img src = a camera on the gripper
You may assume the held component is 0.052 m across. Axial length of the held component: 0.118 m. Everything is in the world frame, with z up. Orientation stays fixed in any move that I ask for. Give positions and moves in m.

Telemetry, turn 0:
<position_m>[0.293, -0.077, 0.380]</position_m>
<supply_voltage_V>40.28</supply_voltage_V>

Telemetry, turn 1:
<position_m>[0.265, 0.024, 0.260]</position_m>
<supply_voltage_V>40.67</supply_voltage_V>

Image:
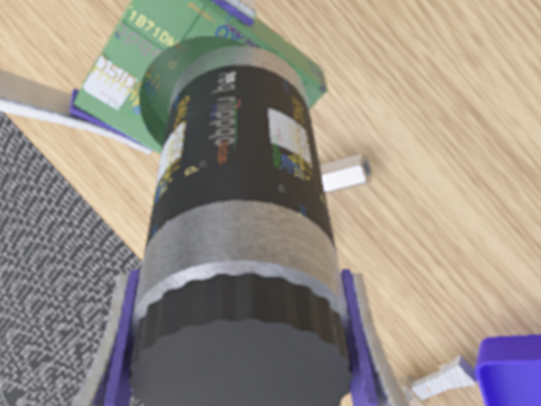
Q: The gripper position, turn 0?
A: [0.293, -0.077, 0.380]
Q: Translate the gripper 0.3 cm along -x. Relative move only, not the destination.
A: [-0.003, 0.000, 0.000]
